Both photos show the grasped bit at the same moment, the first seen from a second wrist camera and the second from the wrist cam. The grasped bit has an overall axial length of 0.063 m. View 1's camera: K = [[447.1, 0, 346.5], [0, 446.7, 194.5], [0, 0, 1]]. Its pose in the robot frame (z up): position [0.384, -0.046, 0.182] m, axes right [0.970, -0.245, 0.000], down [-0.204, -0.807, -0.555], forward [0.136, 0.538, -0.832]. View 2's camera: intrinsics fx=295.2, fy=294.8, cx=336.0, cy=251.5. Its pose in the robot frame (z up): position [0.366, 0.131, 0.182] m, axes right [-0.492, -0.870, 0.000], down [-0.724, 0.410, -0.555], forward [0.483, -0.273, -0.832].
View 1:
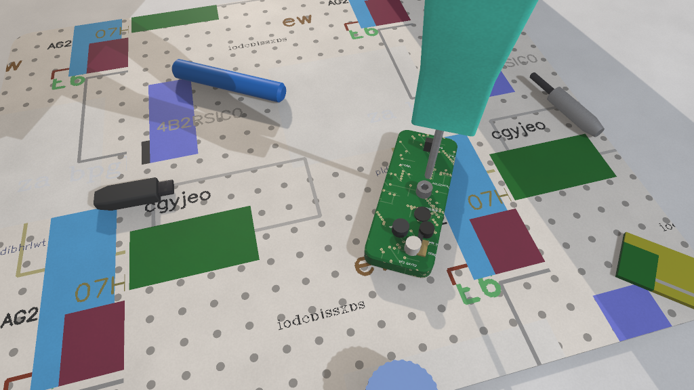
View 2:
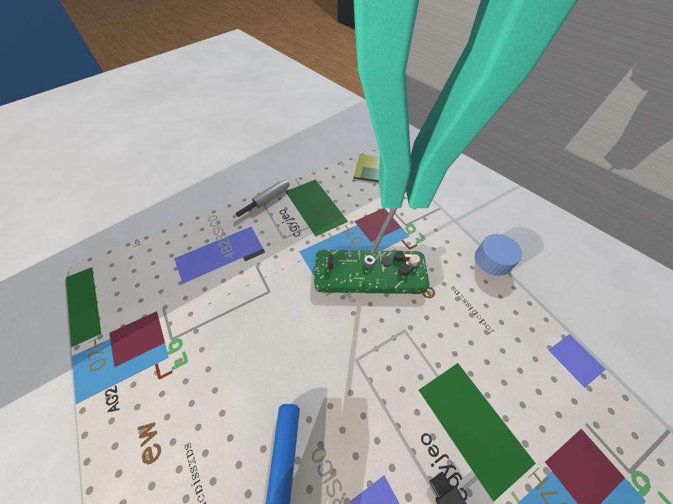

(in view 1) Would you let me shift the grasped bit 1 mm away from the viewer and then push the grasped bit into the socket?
No. Swing the grasped bit's back end 10° away from the viewer, pivoting on its tip. Then make that move, and guide it straight in.
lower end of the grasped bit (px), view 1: (427, 176)
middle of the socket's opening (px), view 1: (424, 186)
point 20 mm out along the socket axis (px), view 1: (431, 159)
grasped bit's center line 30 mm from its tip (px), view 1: (437, 140)
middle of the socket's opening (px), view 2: (369, 259)
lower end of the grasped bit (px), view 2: (372, 251)
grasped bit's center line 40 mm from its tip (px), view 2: (392, 211)
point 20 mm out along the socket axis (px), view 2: (372, 242)
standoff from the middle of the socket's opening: 9 mm
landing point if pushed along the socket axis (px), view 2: (371, 259)
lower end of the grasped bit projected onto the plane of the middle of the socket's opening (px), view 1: (424, 188)
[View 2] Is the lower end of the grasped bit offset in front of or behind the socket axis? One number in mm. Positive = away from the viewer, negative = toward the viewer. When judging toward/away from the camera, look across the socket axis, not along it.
0
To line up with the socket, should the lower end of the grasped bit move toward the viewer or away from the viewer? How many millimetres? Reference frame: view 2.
0 mm
